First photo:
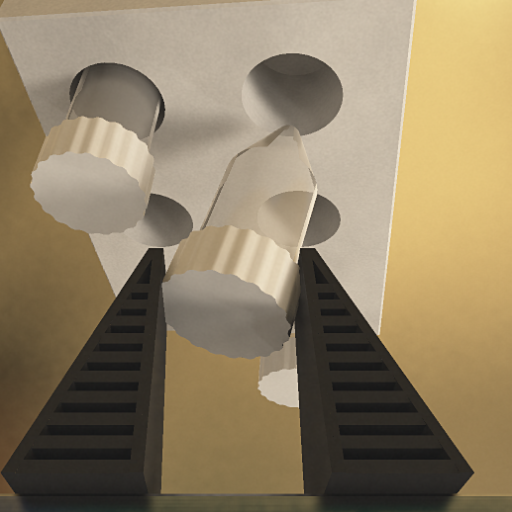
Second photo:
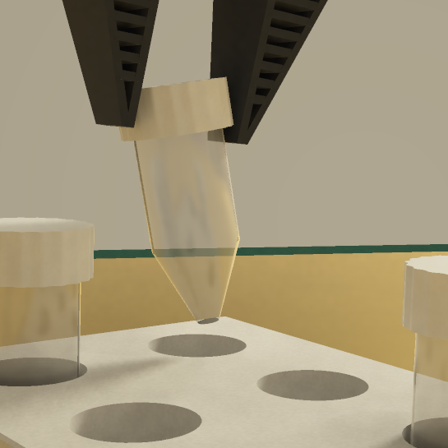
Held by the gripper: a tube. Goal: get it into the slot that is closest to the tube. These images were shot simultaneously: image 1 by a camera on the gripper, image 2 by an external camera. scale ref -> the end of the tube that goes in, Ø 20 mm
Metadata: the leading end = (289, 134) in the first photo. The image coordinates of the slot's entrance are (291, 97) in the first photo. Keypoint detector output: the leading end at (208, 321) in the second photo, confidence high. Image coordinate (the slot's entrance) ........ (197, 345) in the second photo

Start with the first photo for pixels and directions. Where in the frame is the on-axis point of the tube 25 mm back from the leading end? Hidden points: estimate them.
(262, 206)

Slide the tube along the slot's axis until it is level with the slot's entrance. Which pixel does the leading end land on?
(290, 115)

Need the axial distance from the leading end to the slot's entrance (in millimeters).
7 mm

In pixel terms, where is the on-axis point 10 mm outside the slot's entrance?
(289, 126)

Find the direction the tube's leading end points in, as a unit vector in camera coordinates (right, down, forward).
[0.28, -0.74, 0.61]

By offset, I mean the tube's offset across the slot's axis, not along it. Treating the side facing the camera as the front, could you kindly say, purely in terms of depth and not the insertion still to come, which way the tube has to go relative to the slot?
Toward the front

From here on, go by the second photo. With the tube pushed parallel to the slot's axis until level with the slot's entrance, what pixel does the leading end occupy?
(207, 349)

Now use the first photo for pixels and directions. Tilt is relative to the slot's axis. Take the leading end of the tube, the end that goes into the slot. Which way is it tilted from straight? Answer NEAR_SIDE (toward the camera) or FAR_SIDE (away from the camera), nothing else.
FAR_SIDE

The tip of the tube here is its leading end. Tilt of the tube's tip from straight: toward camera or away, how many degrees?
Away, 3°
